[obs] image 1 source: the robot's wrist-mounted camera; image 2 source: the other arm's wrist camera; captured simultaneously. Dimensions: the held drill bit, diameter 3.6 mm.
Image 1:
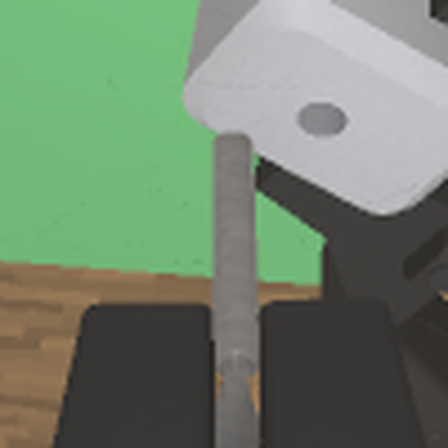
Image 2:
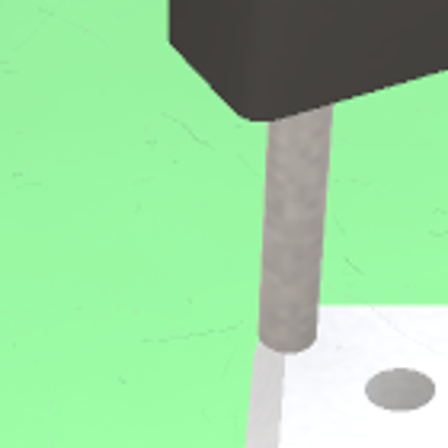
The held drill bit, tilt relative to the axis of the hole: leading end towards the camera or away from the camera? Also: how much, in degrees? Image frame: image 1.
away, 2°
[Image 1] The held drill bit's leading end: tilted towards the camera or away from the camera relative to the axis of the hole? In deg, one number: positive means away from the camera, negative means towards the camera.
2
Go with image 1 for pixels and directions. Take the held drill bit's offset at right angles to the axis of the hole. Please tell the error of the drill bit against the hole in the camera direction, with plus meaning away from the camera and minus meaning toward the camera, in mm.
+3.8 mm
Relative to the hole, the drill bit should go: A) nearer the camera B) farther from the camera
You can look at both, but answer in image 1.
A
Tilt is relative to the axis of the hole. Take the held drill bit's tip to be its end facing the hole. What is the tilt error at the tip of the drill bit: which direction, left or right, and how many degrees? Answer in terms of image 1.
Left, 7°
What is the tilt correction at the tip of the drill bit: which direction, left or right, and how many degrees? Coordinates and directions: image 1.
Right, 7°
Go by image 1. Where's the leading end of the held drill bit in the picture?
x=232, y=142
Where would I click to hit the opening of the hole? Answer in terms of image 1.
x=322, y=120
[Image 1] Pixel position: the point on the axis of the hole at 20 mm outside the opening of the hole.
x=307, y=310
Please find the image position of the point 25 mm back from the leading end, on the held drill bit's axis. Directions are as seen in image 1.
x=237, y=384
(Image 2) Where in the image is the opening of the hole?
x=400, y=389
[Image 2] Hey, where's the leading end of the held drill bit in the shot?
x=287, y=338
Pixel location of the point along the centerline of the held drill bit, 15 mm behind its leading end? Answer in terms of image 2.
x=299, y=136
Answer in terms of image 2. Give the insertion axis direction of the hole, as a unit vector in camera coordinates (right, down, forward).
[-0.02, 0.76, 0.66]
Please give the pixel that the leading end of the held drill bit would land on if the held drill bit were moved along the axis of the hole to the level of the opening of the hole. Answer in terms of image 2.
x=287, y=342
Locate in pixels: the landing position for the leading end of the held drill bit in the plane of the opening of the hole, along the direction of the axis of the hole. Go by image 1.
x=232, y=140
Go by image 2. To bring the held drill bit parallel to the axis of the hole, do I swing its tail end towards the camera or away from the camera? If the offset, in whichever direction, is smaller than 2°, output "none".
away
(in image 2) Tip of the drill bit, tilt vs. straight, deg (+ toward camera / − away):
-5°
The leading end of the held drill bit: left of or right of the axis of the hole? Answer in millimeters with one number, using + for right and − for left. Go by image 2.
-6.8
